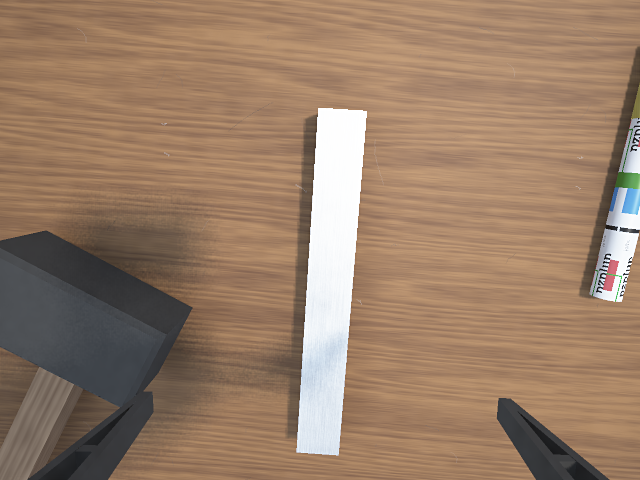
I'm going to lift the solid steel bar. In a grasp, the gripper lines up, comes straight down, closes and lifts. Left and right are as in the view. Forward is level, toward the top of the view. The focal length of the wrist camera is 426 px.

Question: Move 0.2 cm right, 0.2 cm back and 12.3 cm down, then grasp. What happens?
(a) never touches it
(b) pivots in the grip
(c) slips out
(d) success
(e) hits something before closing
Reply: d
